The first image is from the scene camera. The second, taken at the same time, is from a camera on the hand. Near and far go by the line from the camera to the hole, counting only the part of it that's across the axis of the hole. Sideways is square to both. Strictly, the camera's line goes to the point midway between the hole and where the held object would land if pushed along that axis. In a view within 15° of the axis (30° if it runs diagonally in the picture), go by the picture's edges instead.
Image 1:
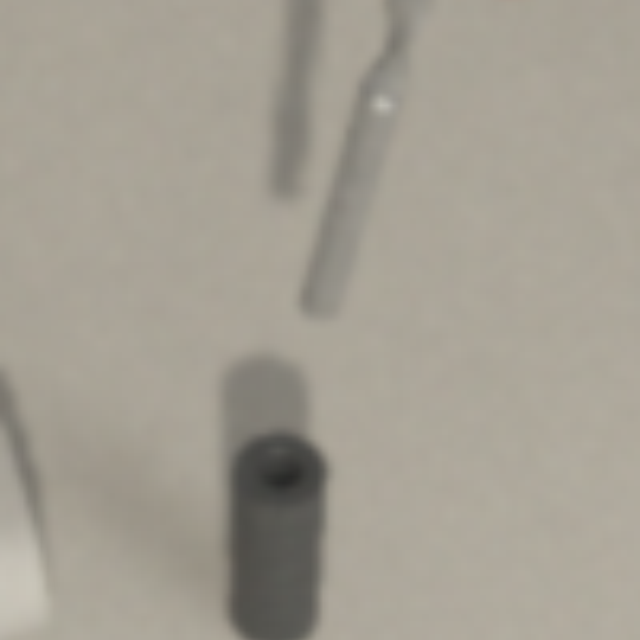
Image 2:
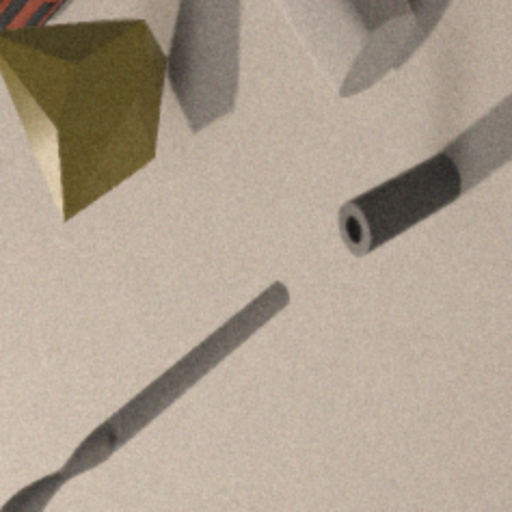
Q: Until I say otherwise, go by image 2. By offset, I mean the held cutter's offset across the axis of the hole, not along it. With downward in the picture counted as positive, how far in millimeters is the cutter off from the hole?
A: +2 mm
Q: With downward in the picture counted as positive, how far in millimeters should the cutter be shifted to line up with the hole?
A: -2 mm
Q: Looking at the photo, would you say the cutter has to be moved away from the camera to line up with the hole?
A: Yes
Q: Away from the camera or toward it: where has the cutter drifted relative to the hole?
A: Toward it
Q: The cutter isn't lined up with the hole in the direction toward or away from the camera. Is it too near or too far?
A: Too near
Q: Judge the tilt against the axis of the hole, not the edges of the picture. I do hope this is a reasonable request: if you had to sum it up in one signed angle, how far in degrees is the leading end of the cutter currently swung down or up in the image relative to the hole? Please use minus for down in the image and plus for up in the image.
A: +9°
